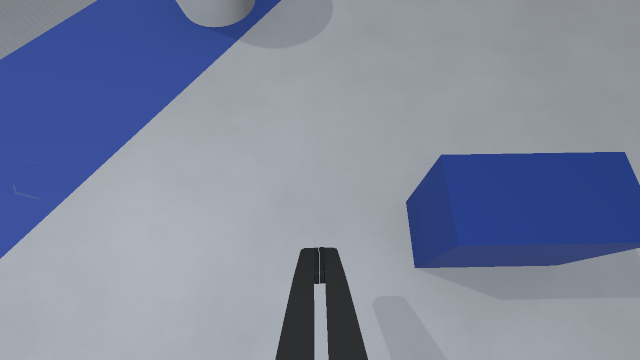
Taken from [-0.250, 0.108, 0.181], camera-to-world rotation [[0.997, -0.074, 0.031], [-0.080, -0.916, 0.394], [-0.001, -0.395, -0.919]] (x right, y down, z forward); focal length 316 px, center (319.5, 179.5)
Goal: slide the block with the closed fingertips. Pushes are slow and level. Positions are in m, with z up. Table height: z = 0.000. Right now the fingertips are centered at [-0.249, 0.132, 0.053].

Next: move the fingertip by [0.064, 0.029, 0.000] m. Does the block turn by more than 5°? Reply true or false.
true

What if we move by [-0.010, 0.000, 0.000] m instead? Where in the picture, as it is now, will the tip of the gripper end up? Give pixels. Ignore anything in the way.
[294, 254]

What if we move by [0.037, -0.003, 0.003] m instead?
[413, 251]
